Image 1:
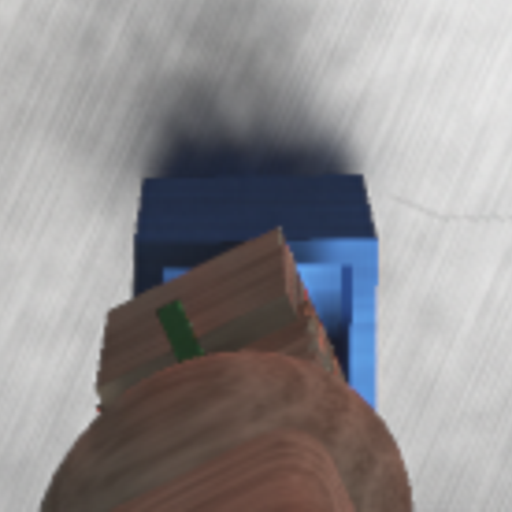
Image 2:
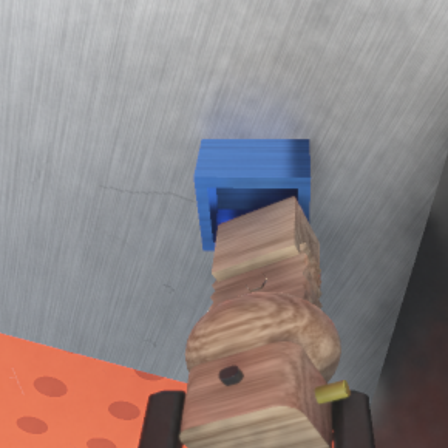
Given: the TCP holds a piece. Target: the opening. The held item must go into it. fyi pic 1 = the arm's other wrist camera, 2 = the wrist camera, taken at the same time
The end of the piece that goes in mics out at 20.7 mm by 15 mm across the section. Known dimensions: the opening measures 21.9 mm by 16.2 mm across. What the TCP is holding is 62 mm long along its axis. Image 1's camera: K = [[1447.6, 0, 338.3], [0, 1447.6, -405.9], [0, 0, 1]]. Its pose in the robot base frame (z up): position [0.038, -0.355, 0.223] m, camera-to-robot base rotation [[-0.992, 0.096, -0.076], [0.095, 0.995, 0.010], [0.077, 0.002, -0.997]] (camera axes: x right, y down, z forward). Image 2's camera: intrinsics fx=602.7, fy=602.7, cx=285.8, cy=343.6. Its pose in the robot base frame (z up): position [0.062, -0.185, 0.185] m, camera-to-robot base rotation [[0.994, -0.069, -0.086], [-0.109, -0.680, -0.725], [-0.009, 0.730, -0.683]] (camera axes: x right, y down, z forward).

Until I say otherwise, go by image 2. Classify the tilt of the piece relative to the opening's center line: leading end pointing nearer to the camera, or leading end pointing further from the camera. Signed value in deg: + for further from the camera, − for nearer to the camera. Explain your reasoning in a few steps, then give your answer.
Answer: Leading end at (269, 231)
50 mm back along its center line: (260, 395)
If it were straight, that would be at (262, 387)
The difference has a component of 7.7 px further from the camera
At about 3.22 px/mm, that's 7.7 / 3.22 = 2.4 mm
Its tail end leans asin(2.4 / 50) = 3° that way, so its leading end points nearer to the camera
Answer: -3
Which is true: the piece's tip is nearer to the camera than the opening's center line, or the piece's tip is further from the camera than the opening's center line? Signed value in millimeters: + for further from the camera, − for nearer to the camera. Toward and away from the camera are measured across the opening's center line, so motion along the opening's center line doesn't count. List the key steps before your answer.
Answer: Image 2: leading end at (269, 231), opening at (254, 216)
Image 1: leading end at (221, 326), opening at (255, 338)
Let g be the gap along the axis, d the offset away from image 2's camera, and s the offset to the right in image 2
s ≈ 4.1 mm
In image 2 it looks 3.3 mm out along the axis: 0.58 g + 0.82 d - 0.02 s = 3.3
In image 1 it looks -1.4 mm out along the axis: 0.46 g - 0.88 d - 0.12 s = -1.4
Solving: g = 2.5 mm, d = 2.3 mm
Answer: 2.3
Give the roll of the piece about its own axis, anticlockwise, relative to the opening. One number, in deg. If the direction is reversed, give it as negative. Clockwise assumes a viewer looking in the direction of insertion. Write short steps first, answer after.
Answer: Across its leading end, its midline runs from (234, 243) to (305, 218)
Matched to the opening, that would run from (230, 231) to (308, 231)
So it's rolled about 25° anticlockwise
Answer: 25
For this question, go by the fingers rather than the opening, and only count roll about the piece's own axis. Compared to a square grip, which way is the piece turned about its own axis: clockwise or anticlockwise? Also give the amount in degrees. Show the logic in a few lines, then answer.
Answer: Across its leading end, its midline runs from (234, 243) to (305, 218)
Square in the fingers, that would run from (230, 231) to (308, 231)
So it's rolled about 25° anticlockwise
Answer: 25° anticlockwise
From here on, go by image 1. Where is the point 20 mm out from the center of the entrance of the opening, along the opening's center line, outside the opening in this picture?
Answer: (258, 442)
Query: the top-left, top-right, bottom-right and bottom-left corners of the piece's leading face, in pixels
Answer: (113, 307), (275, 228), (327, 344), (165, 425)
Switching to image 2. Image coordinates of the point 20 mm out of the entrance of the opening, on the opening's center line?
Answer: (250, 268)
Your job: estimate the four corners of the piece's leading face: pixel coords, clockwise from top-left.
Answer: (221, 223), (293, 196), (316, 239), (247, 262)
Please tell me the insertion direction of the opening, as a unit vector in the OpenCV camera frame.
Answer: [0.01, -0.73, 0.68]
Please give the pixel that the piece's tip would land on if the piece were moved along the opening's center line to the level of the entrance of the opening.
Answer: (269, 225)
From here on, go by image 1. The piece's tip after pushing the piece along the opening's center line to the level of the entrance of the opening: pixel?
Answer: (221, 315)
